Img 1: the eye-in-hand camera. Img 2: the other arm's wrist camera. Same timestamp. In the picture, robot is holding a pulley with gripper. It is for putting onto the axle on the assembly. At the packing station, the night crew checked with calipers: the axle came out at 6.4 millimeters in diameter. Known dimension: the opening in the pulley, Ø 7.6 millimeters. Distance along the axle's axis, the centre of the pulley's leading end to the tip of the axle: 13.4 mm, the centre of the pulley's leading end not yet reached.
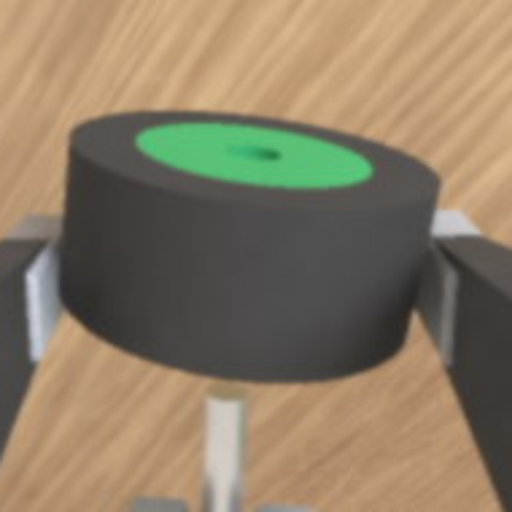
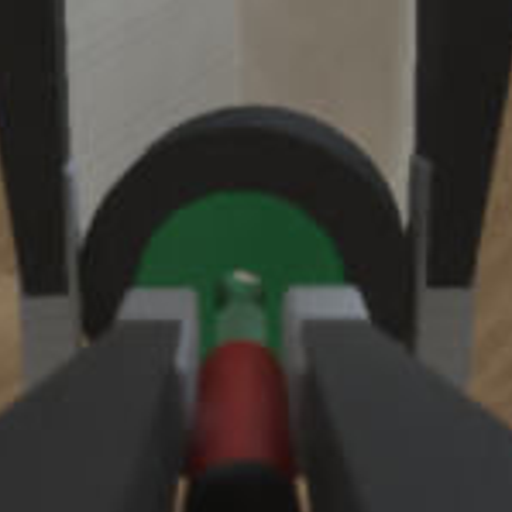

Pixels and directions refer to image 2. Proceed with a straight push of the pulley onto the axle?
No. Tilt the pulley's tail end 5° to the left and 3° toward the bottom of the picture, pivoting on its leading end. Then guide it straight on.
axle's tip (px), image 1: (227,392)
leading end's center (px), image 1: (230,305)
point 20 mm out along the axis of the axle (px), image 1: (234,259)
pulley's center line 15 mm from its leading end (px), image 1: (245,202)
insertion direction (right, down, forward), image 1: [-0.02, 0.94, 0.33]
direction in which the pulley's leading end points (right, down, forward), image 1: [-0.10, 0.92, 0.38]
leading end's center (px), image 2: (239,297)
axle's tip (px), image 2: (241,323)
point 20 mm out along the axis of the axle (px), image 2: (241,289)
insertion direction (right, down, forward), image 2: [-0.07, 0.33, -0.94]
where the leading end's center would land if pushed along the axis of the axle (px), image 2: (239,321)
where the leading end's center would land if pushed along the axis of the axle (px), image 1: (226,392)
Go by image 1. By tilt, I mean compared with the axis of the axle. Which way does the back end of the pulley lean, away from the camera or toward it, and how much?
Toward the camera, 2 degrees.
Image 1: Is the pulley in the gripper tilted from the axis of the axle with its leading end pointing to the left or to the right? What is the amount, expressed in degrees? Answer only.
5° left
